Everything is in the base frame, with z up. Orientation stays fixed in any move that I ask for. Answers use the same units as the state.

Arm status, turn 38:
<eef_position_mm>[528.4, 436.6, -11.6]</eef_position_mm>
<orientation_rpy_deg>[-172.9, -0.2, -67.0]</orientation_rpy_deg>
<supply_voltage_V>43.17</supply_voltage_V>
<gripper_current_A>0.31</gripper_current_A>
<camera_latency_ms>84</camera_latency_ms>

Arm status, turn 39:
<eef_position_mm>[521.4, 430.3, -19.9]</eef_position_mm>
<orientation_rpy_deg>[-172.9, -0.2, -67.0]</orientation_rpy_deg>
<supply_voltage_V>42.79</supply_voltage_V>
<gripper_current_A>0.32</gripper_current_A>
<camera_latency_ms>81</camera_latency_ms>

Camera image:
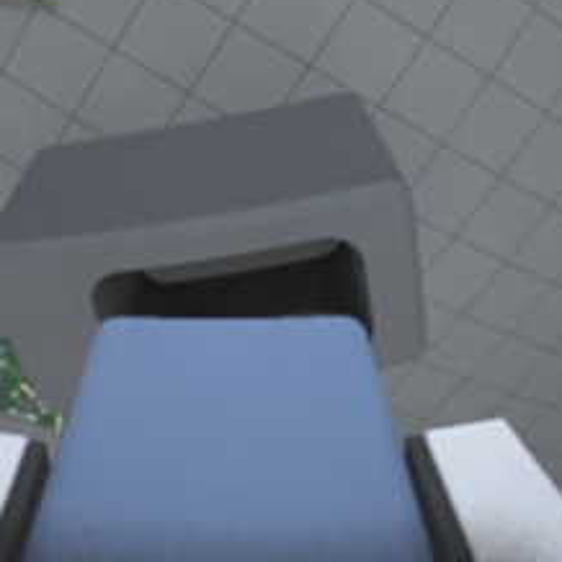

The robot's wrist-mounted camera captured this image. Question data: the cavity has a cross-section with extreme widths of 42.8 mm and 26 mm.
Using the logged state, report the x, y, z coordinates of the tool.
[521.4, 430.3, -19.9]
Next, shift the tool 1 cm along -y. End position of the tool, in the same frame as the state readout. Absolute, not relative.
[521.4, 420.3, -19.9]
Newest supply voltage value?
42.79 V
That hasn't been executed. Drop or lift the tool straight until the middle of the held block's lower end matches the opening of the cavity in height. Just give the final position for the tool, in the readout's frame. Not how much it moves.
[521.4, 430.3, -29.1]
